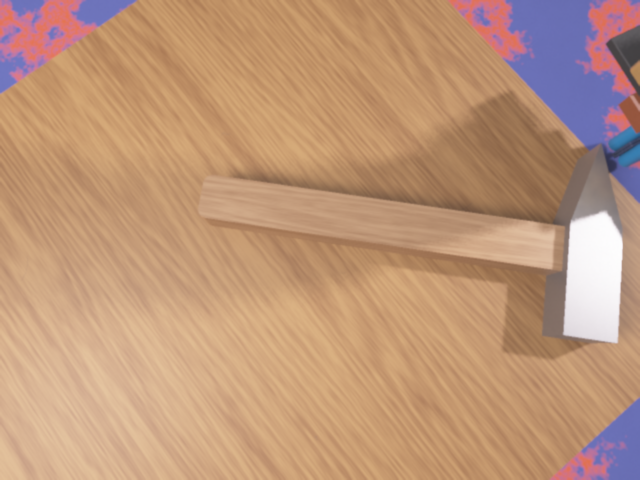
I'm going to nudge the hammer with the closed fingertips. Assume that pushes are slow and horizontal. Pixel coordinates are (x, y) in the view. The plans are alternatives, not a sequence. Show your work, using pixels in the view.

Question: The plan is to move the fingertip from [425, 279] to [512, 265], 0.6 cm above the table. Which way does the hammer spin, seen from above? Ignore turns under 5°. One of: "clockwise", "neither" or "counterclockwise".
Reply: Center of mass: [559, 256]
The line of the push goes through the center of mass.
The fingertip meets that side 72° from head-on, so it slides along it, and the force ends up left of the center of mass.
That turns it clockwise.
Answer: clockwise

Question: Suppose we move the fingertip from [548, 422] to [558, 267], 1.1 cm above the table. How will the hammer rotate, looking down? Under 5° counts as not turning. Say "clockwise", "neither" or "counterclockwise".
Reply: Center of mass: [559, 256]
Looking along the push, its line passes 0.1 cm right of the center of mass.
That leaves almost no lever to turn it.
Answer: neither

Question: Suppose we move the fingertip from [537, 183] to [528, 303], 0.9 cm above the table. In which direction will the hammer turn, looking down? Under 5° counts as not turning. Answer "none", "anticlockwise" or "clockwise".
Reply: Center of mass: [559, 256]
Looking along the push, its line passes 1.4 cm right of the center of mass.
Pushing on the right turns it counterclockwise.
Answer: anticlockwise
